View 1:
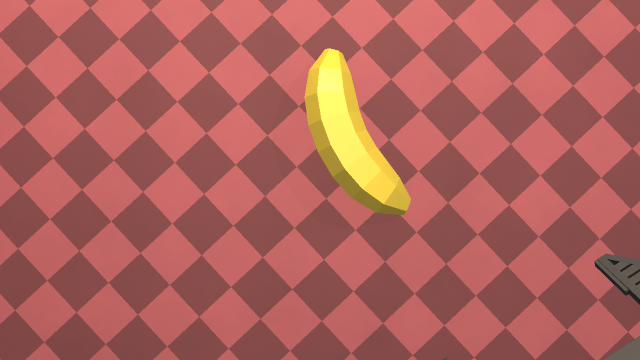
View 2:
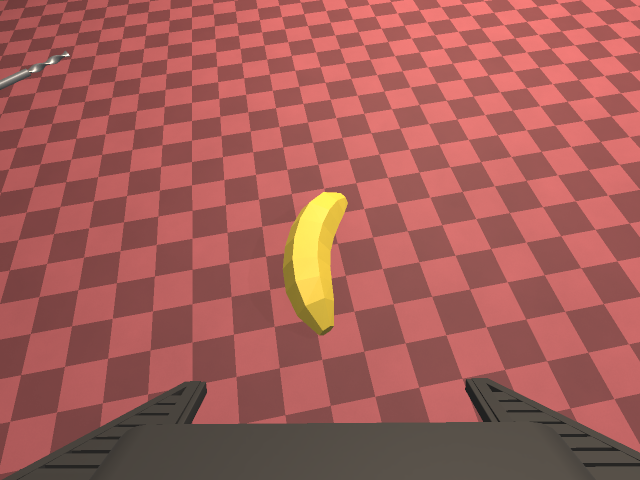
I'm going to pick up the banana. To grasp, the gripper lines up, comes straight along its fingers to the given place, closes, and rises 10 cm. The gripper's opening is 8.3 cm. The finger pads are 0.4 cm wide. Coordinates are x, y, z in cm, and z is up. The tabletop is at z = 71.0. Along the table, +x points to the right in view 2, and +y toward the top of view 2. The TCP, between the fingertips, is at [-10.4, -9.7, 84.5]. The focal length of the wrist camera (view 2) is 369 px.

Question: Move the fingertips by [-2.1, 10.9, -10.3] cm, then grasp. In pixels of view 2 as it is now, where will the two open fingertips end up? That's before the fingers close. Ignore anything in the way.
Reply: [245, 252] and [360, 249]

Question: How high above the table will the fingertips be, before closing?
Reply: 3.2 cm

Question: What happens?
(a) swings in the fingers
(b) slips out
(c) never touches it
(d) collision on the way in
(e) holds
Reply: b

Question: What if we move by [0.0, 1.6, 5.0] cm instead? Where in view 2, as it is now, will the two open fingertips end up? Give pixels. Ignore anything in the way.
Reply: [152, 275] and [517, 268]

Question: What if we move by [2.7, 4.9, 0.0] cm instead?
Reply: [294, 253] and [508, 248]
